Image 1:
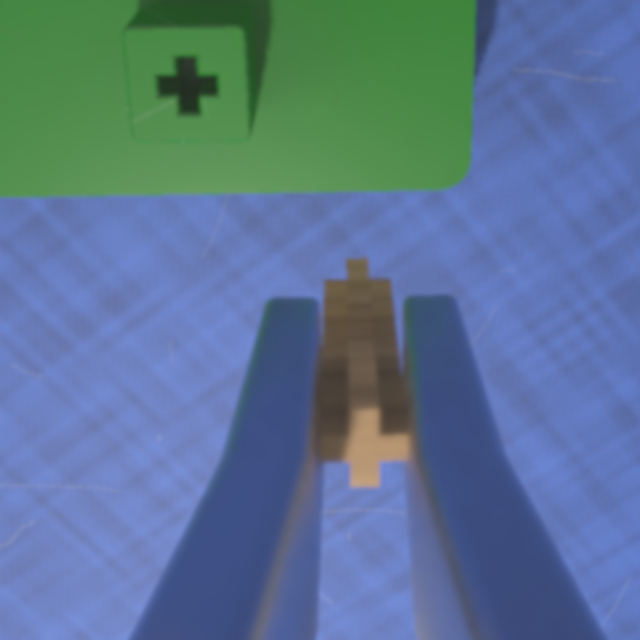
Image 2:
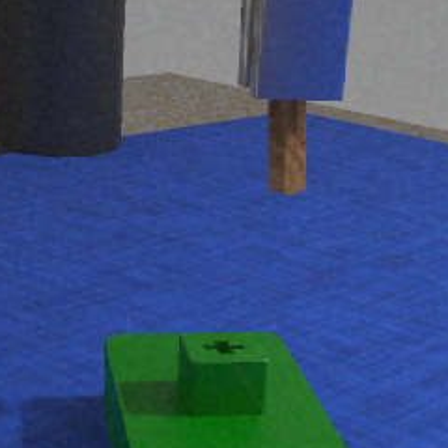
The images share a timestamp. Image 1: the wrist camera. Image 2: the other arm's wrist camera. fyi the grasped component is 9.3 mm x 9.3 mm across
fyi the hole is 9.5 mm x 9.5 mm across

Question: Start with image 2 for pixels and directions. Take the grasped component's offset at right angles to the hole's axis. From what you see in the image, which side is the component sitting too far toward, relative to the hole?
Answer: The right
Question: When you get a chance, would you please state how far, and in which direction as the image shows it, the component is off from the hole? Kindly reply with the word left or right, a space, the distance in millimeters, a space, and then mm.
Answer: right 14 mm
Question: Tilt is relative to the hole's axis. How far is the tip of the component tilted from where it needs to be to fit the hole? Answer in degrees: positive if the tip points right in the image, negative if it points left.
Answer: +4°
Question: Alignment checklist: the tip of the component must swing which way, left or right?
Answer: left
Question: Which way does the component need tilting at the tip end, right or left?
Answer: Left
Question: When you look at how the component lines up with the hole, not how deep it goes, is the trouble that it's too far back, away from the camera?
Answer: Yes
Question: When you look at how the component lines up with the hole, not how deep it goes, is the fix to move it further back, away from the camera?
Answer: No
